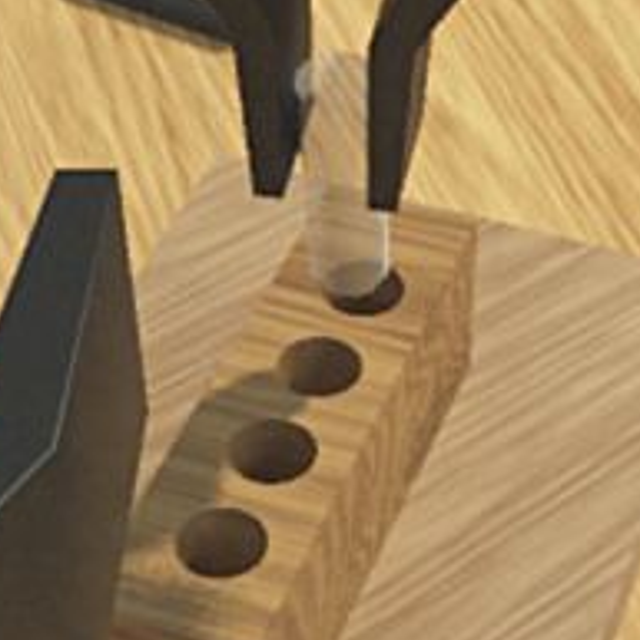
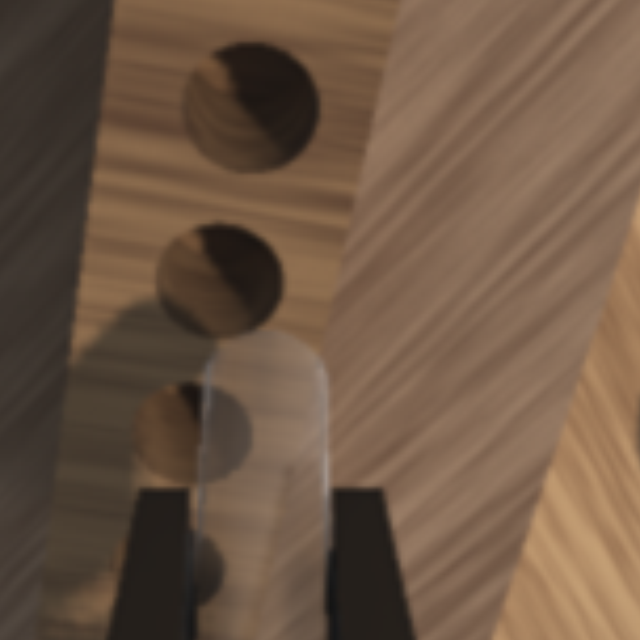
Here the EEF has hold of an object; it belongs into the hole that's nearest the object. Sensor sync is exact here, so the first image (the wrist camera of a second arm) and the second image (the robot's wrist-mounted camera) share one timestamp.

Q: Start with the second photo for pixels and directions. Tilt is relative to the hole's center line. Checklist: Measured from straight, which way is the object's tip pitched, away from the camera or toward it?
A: The tip is pitched 9° toward the camera.

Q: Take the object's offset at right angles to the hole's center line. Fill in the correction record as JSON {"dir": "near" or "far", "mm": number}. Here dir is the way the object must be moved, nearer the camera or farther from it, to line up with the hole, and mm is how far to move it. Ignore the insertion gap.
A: {"dir": "far", "mm": 1.5}

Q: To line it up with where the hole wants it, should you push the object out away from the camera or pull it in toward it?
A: Push out
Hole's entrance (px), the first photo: [319, 366]
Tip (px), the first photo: [350, 268]
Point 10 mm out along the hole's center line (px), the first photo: [318, 319]
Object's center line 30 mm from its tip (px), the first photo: [340, 131]
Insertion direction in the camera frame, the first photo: [-0.04, 0.73, 0.69]
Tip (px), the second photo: [265, 373]
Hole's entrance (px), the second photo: [219, 282]
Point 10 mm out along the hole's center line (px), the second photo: [217, 332]
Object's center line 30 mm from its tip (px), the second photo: [261, 615]
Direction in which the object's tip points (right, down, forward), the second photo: [0.01, -0.74, 0.67]
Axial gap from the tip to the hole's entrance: 1.98 cm
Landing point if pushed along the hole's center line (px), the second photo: [264, 270]
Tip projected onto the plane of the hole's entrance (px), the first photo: [351, 364]
